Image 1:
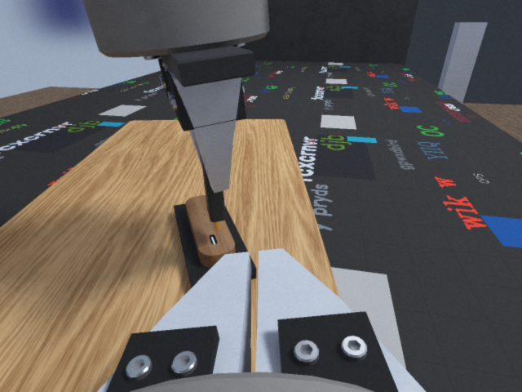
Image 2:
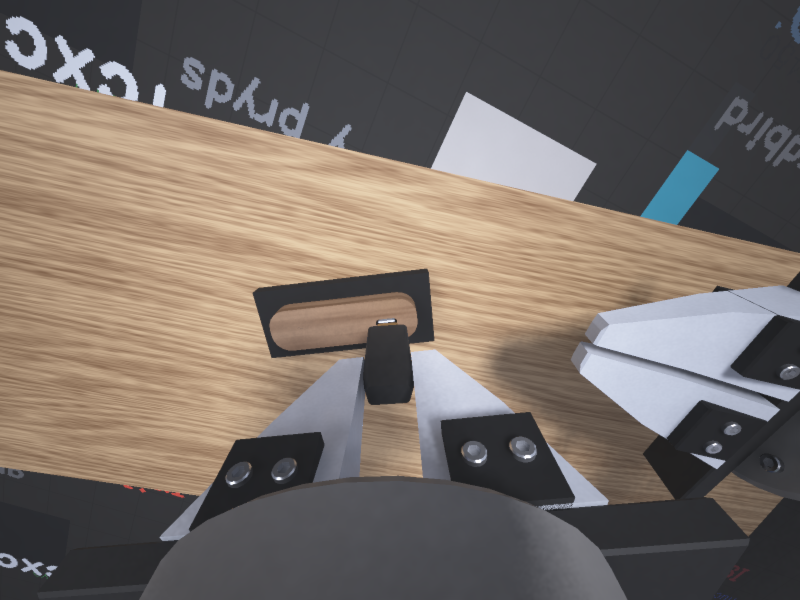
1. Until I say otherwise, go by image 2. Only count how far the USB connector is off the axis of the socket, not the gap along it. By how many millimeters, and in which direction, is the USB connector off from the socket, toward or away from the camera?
2.8 mm toward the camera
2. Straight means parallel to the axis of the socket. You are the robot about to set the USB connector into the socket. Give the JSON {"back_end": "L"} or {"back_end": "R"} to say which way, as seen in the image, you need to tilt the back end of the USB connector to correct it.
{"back_end": "L"}
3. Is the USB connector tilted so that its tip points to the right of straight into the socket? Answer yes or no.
no
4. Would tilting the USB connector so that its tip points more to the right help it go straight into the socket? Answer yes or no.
yes
